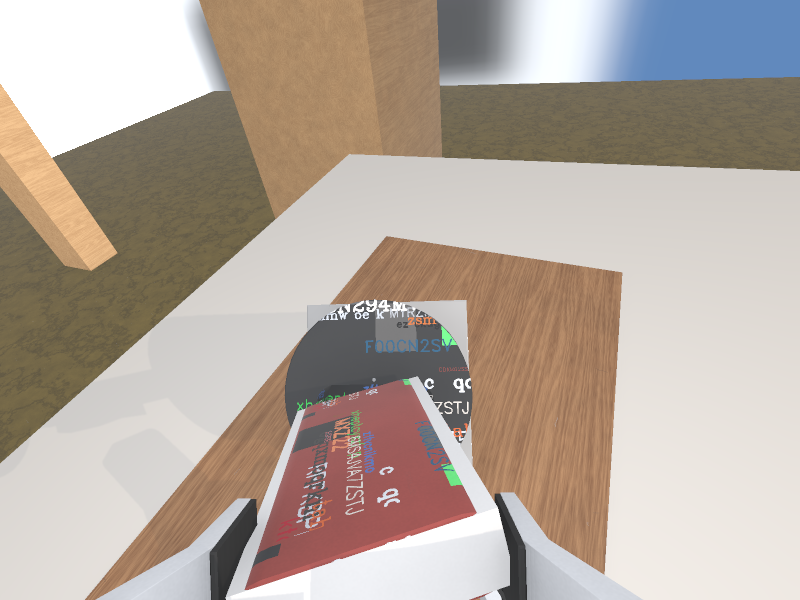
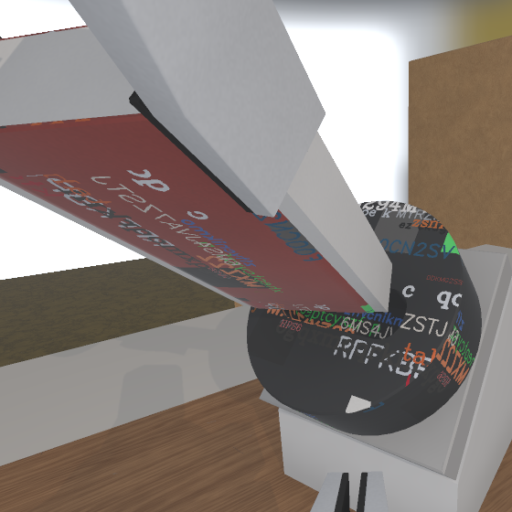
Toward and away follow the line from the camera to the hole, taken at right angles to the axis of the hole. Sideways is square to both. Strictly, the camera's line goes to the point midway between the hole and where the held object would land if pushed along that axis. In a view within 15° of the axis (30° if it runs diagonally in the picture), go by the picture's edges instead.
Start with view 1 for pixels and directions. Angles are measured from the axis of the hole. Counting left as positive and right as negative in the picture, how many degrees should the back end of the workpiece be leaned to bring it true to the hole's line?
14°

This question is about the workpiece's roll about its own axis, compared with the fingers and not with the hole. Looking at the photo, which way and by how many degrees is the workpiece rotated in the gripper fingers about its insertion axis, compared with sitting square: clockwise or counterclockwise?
counterclockwise, 13°

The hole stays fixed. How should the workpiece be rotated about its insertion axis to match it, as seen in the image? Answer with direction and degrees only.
clockwise 13 degrees

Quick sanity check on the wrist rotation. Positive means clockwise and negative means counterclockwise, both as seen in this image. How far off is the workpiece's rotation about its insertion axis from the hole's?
-13°

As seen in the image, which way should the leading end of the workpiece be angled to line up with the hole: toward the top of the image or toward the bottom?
bottom

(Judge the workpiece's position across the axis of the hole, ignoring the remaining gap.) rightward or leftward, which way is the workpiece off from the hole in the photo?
leftward

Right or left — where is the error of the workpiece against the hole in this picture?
Left
